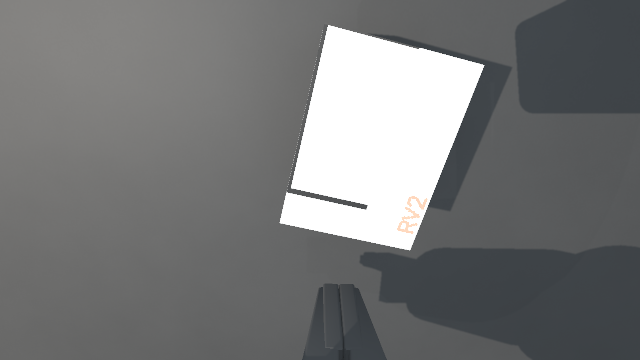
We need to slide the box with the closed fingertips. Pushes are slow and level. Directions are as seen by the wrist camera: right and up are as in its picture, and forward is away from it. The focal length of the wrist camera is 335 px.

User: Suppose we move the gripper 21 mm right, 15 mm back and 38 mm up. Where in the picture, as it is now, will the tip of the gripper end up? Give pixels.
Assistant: (395, 203)

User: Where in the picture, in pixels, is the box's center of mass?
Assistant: (364, 134)

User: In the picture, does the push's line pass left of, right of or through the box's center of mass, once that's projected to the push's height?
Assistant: Right of it

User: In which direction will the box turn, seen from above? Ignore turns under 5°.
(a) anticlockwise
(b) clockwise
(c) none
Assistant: a
